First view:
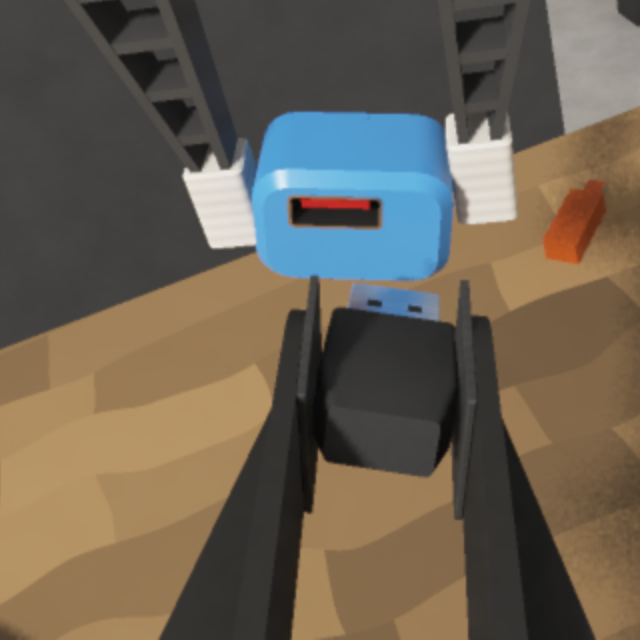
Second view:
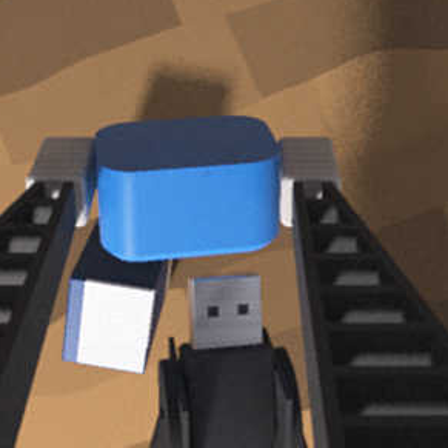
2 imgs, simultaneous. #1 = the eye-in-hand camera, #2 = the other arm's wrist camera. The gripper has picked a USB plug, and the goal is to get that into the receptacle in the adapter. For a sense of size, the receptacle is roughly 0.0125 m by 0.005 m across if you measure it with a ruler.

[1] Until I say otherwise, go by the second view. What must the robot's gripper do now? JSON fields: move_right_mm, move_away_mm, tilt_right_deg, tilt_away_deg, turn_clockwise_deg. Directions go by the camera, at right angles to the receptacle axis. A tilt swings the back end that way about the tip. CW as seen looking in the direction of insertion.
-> {"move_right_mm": -7.7, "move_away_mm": -8.0, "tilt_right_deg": 0, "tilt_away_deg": 20, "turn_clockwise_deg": -6}
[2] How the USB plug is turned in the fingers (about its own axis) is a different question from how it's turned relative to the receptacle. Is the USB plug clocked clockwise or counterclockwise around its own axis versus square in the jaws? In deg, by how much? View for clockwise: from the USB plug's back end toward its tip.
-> Clockwise, 6°
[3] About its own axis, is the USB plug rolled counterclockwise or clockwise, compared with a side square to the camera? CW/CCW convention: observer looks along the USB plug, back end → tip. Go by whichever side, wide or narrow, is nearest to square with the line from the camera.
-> Clockwise
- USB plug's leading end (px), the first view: (394, 302)
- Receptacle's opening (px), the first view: (335, 212)
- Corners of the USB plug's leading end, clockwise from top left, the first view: (352, 281), (440, 293), (435, 323), (349, 311)
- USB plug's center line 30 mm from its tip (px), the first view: (382, 427)
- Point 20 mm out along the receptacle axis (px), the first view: (324, 317)
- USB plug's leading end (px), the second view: (223, 274)
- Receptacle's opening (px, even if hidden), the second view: (177, 244)
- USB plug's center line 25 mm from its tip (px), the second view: (227, 420)
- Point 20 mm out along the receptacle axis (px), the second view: (180, 351)
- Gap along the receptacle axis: 10.4 mm
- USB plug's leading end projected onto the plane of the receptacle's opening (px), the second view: (223, 220)
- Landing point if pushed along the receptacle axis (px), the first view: (395, 250)
